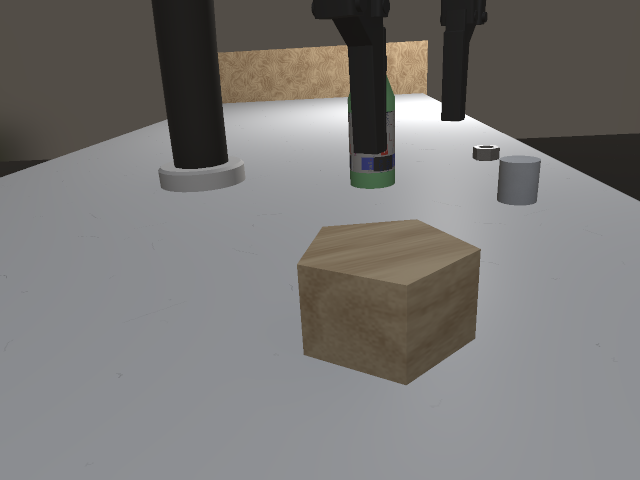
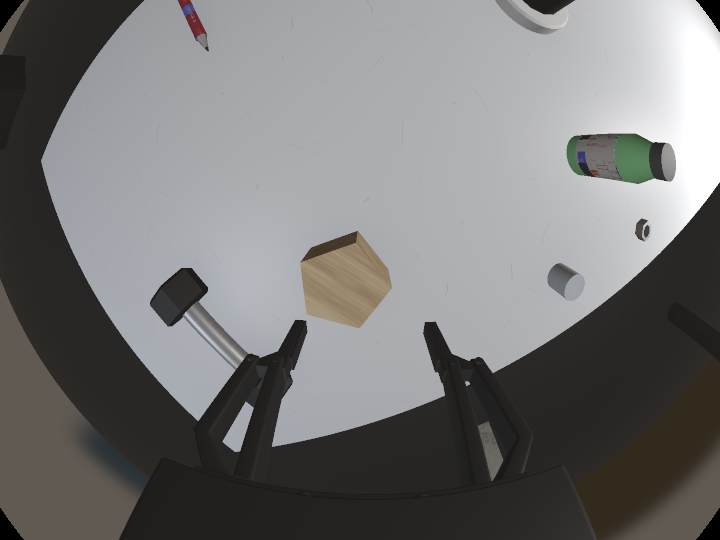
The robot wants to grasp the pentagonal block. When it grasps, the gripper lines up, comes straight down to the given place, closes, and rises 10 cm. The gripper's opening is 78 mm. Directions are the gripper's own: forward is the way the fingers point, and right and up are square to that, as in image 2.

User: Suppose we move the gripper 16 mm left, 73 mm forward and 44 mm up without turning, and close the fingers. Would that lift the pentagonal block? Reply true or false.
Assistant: false
